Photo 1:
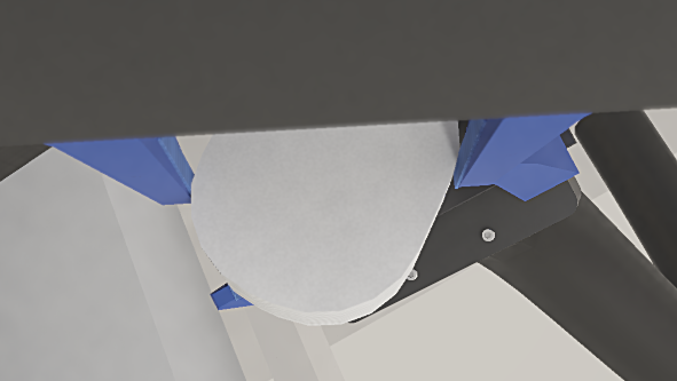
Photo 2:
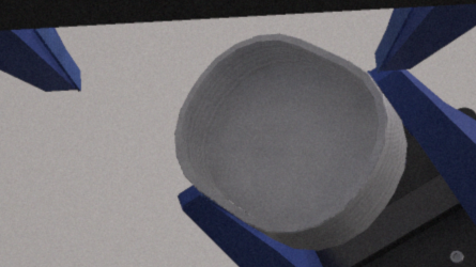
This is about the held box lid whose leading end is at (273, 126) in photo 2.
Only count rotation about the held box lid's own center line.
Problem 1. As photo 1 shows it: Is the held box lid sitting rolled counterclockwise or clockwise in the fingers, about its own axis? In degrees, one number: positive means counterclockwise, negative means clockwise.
-29
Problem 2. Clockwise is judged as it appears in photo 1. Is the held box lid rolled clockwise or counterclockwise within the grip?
clockwise
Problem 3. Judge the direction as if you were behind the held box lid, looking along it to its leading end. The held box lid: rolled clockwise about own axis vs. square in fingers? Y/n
yes
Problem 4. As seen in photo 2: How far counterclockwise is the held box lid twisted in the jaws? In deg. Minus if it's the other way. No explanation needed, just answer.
29
